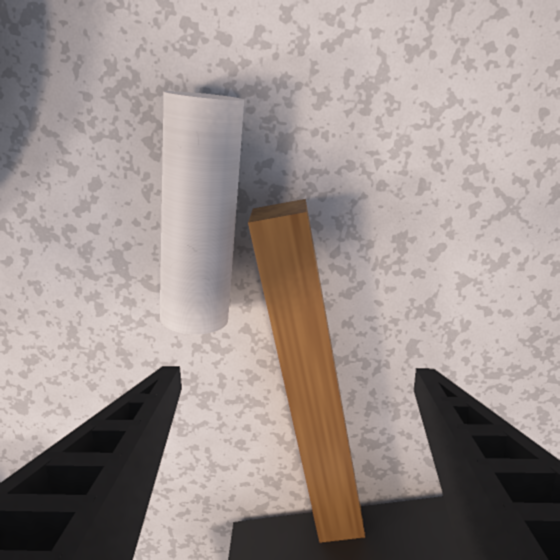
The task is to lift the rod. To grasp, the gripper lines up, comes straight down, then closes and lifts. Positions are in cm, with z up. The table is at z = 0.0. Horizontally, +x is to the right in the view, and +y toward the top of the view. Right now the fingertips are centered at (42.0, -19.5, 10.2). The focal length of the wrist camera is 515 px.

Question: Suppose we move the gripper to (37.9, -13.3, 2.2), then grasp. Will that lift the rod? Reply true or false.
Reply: false

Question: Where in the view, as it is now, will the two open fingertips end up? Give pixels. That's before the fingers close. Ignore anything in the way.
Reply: (97, 91) and (258, 90)
